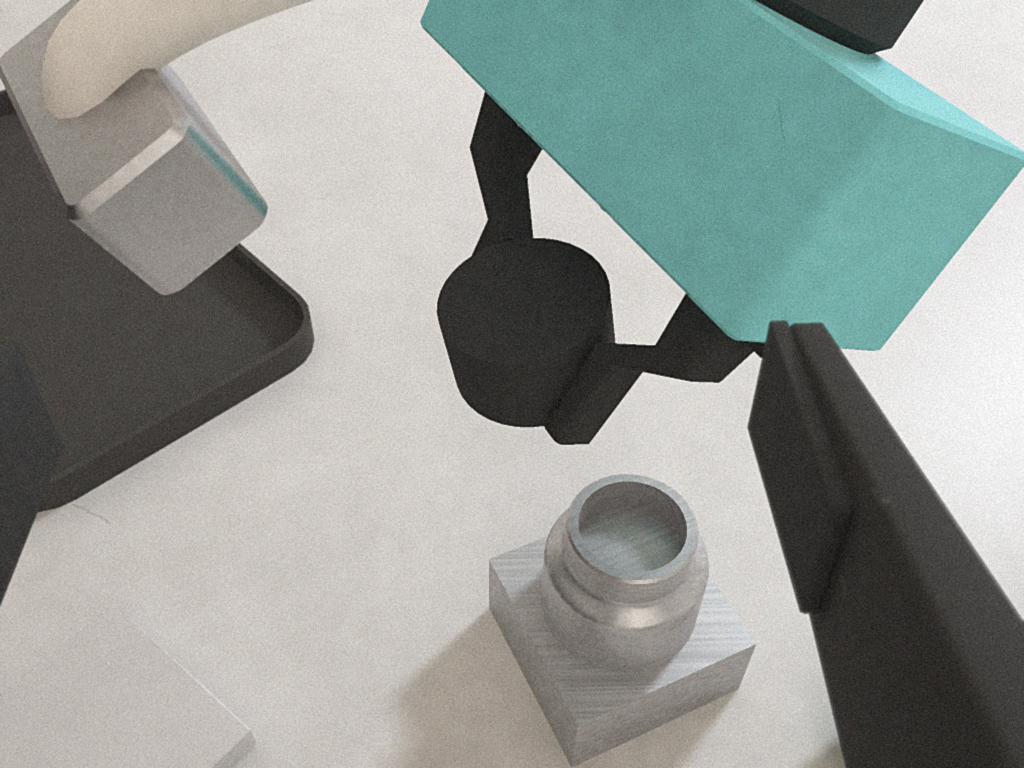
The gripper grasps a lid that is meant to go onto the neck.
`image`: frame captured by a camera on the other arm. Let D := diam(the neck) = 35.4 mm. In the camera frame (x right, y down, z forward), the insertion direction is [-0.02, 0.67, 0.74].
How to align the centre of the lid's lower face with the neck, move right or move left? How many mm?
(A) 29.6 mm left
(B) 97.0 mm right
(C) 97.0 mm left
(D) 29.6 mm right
D
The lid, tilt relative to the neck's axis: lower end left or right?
right
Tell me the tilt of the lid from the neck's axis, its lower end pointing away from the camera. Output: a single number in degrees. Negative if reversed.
+4
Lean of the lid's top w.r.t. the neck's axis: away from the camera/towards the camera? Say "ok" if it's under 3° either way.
towards
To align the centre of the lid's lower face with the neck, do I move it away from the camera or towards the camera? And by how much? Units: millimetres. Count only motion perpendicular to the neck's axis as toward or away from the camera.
towards, 18.4 mm
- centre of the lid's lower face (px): (535, 363)
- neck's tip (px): (632, 525)
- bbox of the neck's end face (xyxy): [569, 474, 696, 580]
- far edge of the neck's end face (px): (635, 474)
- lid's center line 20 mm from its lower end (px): (524, 308)
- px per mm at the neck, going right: 3.8
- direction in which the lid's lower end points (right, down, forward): [0.14, 0.64, 0.76]
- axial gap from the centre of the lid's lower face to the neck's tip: 38.7 mm
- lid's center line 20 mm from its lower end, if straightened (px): (538, 305)
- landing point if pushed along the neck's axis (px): (530, 458)
